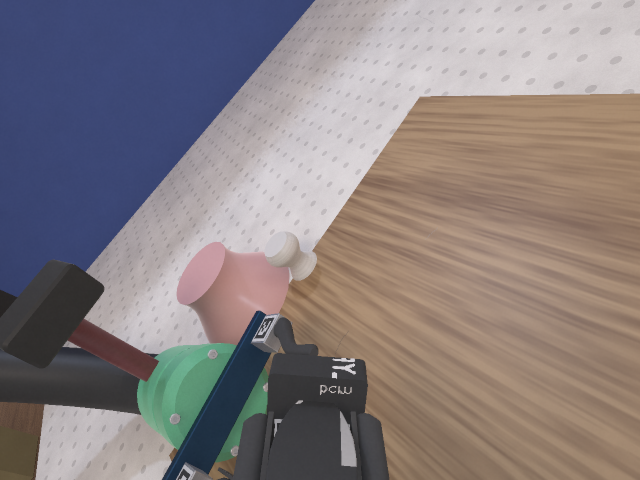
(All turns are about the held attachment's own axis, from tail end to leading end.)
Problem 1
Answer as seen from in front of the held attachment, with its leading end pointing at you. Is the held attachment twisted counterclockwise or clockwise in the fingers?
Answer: counterclockwise
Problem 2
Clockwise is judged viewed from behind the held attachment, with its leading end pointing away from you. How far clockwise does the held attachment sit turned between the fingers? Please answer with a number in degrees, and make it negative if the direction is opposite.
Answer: 4
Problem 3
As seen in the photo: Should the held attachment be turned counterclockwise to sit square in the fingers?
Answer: yes
